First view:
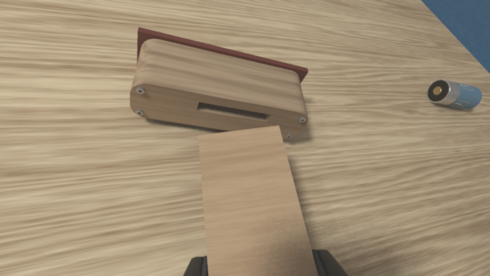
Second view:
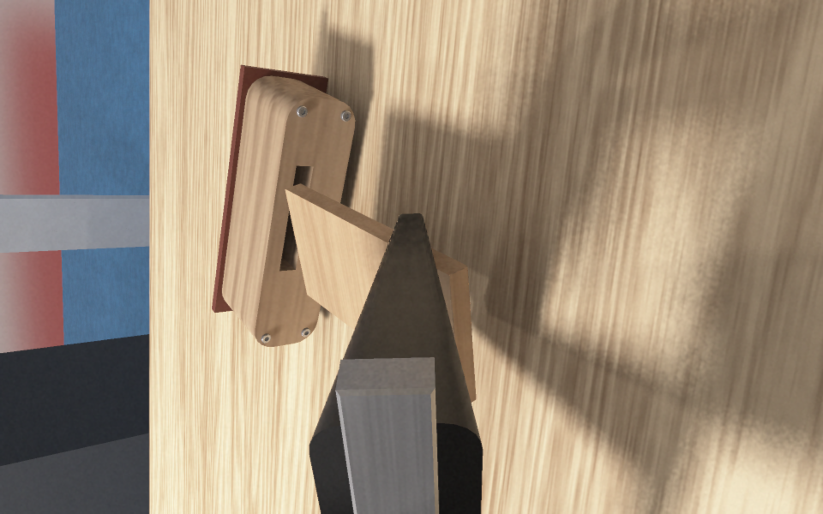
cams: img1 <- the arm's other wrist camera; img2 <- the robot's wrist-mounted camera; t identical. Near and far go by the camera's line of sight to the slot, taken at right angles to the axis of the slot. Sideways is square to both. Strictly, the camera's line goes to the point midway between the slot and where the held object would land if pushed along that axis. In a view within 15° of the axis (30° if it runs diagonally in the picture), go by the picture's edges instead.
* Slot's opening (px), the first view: (234, 112)
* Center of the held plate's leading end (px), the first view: (239, 133)
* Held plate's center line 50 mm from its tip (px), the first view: (254, 224)
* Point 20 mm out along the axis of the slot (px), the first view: (235, 139)
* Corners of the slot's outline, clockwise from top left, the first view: (198, 101), (271, 114), (266, 122), (196, 110)
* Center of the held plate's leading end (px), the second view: (303, 241)
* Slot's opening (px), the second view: (296, 220)
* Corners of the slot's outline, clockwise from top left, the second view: (296, 165), (313, 166), (295, 269), (279, 271)
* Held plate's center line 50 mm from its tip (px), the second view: (379, 288)
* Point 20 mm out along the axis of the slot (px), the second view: (319, 239)
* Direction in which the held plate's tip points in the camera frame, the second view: [-0.60, -0.32, 0.73]
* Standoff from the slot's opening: 20.1 mm
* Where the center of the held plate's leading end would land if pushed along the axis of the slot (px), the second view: (280, 220)
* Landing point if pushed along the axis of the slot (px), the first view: (237, 105)

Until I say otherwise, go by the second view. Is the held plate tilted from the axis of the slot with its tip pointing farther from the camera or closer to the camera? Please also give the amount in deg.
Farther, 4°

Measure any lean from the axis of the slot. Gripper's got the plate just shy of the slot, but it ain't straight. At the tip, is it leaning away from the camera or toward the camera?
Away

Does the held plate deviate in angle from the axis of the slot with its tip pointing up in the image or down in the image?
Down

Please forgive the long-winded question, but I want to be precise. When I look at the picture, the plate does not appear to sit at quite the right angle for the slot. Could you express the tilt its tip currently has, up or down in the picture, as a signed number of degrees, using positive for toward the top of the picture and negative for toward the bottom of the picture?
-5°

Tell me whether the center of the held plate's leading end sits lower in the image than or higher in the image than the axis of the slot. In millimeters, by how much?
Lower, 4.3 mm

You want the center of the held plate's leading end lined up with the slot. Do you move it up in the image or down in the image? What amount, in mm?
Up, 4.3 mm

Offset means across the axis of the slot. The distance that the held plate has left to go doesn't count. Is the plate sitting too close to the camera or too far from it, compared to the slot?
Too close

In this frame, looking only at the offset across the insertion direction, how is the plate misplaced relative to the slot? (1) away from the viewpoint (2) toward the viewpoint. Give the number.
2

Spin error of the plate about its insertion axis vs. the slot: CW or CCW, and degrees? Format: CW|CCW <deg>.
CCW 19

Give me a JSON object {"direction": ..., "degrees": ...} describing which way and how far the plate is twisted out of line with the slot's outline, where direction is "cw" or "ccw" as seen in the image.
{"direction": "ccw", "degrees": 19}
